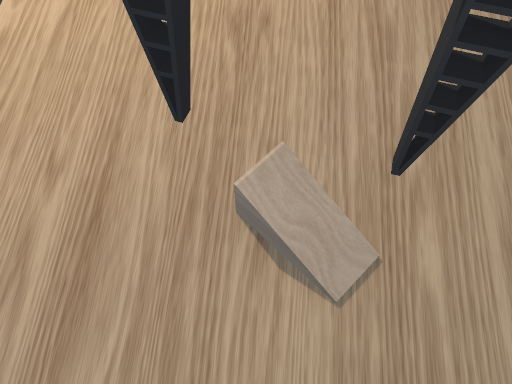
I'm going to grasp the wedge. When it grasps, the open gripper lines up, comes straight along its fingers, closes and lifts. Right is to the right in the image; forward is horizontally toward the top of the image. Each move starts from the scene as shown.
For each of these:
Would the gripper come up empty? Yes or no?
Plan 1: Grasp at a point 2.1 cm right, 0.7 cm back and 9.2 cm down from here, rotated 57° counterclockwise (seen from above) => No
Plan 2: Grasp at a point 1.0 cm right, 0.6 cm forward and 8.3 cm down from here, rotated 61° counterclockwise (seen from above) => No
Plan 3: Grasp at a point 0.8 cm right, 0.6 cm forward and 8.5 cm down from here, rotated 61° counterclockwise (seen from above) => No
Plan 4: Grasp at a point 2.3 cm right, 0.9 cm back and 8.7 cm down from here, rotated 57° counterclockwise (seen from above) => No
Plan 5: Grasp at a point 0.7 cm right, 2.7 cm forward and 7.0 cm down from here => Yes
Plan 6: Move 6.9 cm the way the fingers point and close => Yes
